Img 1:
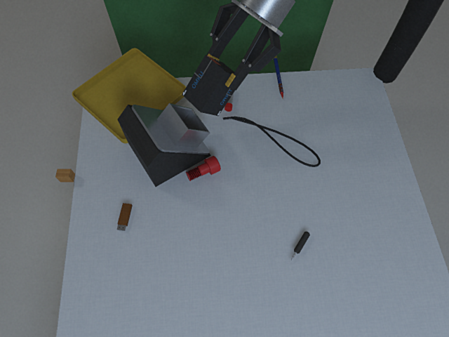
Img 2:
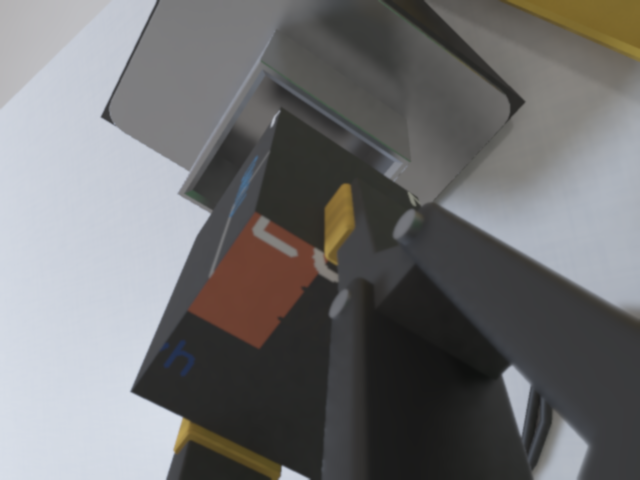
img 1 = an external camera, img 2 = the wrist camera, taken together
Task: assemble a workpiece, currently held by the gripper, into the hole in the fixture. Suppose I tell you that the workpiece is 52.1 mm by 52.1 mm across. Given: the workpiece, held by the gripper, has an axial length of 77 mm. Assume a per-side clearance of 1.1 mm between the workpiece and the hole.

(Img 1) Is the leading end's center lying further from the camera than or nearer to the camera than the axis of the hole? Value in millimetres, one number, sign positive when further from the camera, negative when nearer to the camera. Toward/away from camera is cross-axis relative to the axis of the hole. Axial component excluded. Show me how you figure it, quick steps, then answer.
Img 1: leading end at x=200, y=105, hole at x=190, y=118
Img 2: leading end at x=305, y=216, hole at x=289, y=178
Let g be the gap along the axis, d the offset away from img 1's camera, and s the offset to the right in img 1
s ≈ -0.8 mm
In img 1 it looks 27.9 mm out along the axis: 0.93 g + 0.37 d = 27.9
In img 2 it looks 7.9 mm across the axis (right is positive): 0.97 d + 0.24 s = 7.9
Solving: g = 26.7 mm, d = 8.3 mm
So: 8.3
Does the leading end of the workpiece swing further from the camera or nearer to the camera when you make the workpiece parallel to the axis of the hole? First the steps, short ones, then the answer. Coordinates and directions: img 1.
If it were straight, the workpiece would be seen about 71° from end-on
It's seen about 75° from end-on
Its tail end leans 75 - 71 = 4° further from the camera, so its leading end points nearer to the camera
So: Further
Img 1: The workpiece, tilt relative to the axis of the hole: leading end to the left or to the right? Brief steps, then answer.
Leading end at x=200, y=105
50 mm back along its center line: x=215, y=81
If it were straight, that would be at x=218, y=83
The difference has a component of 3.9 px to the left
At about 0.61 px/mm, that's 3.9 / 0.61 = 6.4 mm
Its tail end leans asin(6.4 / 50) = 7° that way, so its leading end points to the right
So: Right
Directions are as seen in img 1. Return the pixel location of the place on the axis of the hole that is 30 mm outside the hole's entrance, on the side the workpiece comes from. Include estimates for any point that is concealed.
x=200, y=105
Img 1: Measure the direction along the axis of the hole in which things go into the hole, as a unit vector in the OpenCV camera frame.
[-0.63, 0.66, 0.41]
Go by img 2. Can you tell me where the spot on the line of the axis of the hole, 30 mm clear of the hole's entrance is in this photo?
x=278, y=222
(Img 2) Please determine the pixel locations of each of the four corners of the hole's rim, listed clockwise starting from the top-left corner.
x=264, y=77, x=394, y=164, x=310, y=263, x=191, y=192
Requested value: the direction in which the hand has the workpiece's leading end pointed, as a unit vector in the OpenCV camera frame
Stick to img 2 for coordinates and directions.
[0.00, -0.45, 0.89]
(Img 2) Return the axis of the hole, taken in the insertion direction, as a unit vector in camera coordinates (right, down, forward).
[0.08, -0.56, 0.83]
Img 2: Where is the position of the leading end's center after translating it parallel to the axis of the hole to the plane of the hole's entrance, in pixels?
x=312, y=178
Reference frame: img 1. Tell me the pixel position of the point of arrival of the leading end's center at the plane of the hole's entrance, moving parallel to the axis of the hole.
x=191, y=116
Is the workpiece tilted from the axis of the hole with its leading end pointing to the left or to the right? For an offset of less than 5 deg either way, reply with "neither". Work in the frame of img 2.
neither
